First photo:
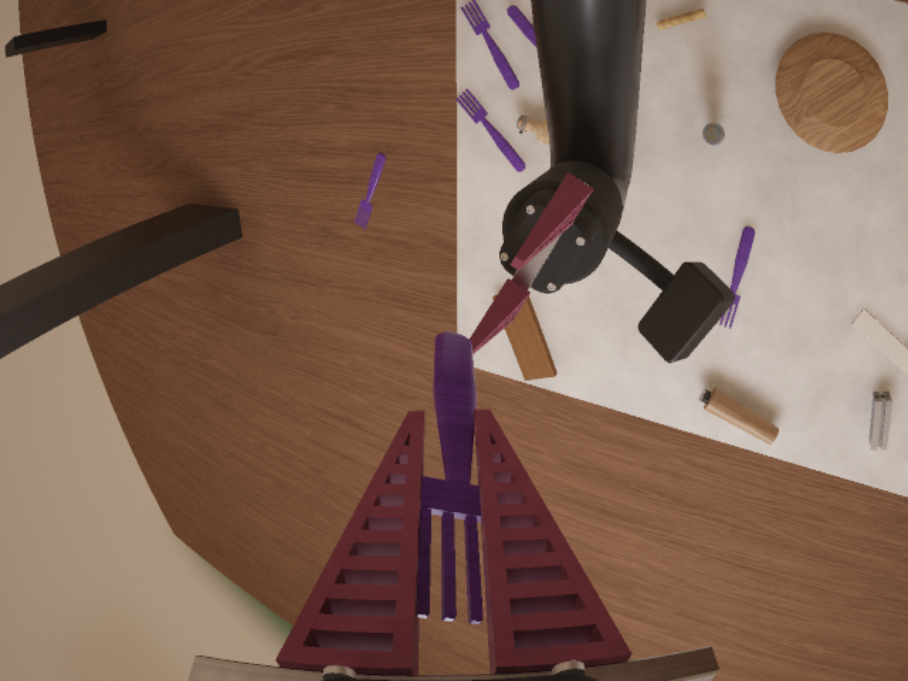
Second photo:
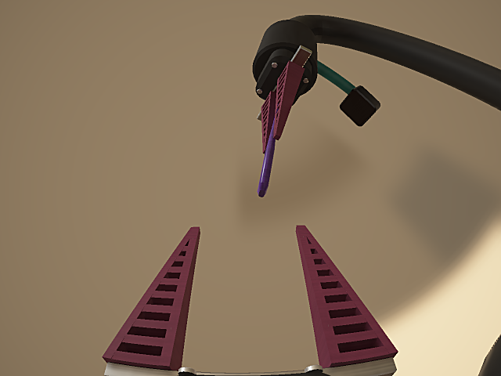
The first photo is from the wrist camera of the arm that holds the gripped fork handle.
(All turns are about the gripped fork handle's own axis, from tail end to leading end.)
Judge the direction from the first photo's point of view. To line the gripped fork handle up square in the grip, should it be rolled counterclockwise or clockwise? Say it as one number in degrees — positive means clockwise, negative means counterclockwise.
-15
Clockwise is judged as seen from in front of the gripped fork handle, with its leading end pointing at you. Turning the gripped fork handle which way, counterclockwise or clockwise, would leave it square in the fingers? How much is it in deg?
Clockwise, 15°
